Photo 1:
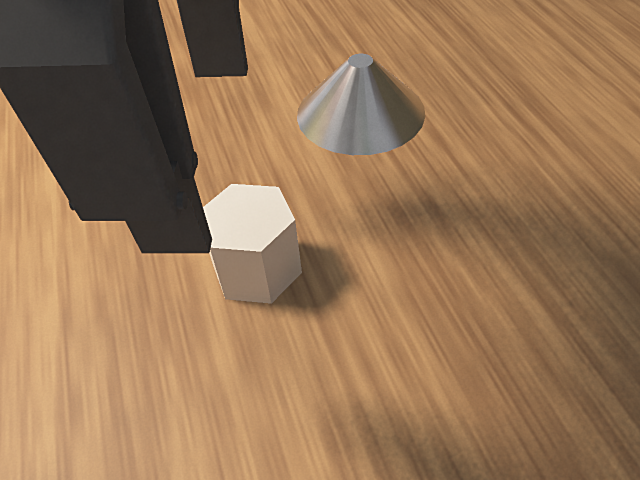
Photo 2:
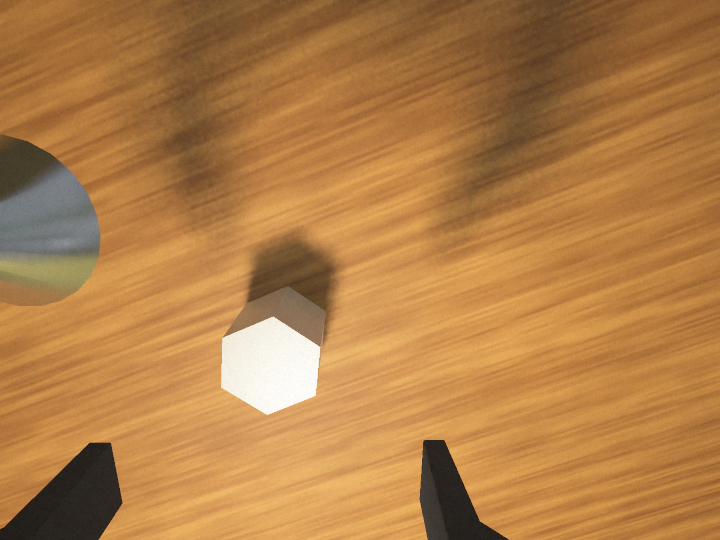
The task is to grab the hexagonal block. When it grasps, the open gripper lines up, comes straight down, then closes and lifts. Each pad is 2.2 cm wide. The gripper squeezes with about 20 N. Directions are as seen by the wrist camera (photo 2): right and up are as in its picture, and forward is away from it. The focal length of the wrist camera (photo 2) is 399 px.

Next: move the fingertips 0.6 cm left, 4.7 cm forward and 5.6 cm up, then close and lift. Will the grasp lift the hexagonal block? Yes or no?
No

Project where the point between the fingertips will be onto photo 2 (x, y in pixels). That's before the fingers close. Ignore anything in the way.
(281, 278)

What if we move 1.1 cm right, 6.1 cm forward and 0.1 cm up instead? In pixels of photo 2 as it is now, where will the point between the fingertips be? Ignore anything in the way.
(326, 401)
